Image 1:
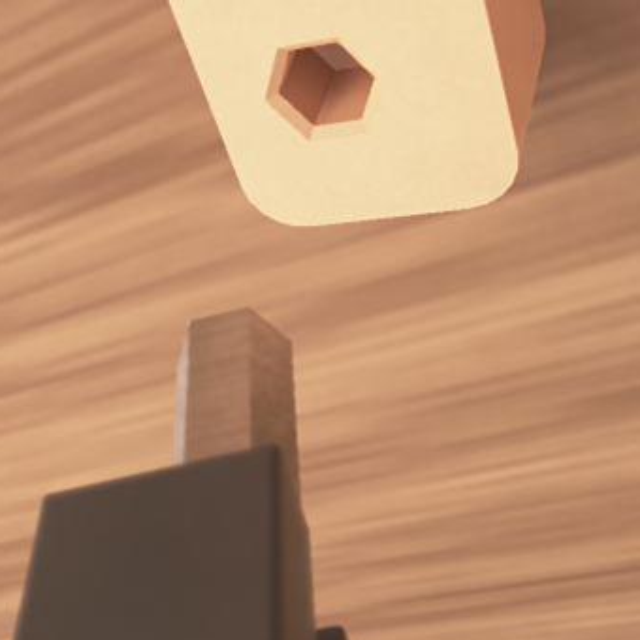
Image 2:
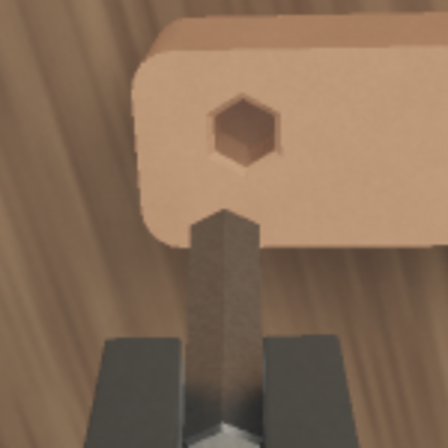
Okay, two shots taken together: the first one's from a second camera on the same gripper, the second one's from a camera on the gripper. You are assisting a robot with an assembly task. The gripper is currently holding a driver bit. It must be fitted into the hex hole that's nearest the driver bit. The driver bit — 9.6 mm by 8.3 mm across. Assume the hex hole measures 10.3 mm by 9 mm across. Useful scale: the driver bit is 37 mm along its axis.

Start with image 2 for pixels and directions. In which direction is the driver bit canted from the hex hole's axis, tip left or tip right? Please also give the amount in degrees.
8 deg left
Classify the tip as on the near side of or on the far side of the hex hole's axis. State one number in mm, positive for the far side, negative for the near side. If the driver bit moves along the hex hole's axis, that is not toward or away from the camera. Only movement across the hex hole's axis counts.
1.2
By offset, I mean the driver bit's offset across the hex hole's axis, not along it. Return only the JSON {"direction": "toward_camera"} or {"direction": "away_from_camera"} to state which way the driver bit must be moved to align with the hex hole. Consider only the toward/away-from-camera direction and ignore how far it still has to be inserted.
{"direction": "toward_camera"}
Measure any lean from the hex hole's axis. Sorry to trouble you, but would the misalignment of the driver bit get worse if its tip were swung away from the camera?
No
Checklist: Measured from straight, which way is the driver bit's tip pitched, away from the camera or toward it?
The tip is pitched 16° toward the camera.
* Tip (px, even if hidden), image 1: [233, 350]
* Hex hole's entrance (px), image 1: [323, 91]
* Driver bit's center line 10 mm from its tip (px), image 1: [233, 428]
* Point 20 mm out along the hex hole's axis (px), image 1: [274, 215]
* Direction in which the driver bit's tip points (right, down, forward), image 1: [0.02, -0.64, 0.77]
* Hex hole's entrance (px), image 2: [243, 135]
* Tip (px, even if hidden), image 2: [225, 237]
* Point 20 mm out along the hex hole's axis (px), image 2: [232, 178]
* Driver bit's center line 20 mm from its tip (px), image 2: [224, 349]
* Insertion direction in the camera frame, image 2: [0.06, -0.50, 0.87]
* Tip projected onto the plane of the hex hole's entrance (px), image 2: [247, 145]
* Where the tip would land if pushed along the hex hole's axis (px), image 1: [335, 84]
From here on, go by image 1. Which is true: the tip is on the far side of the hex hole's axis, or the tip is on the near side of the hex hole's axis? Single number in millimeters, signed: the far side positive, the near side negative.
-1.3
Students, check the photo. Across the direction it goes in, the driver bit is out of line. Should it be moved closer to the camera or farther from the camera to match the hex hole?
Farther
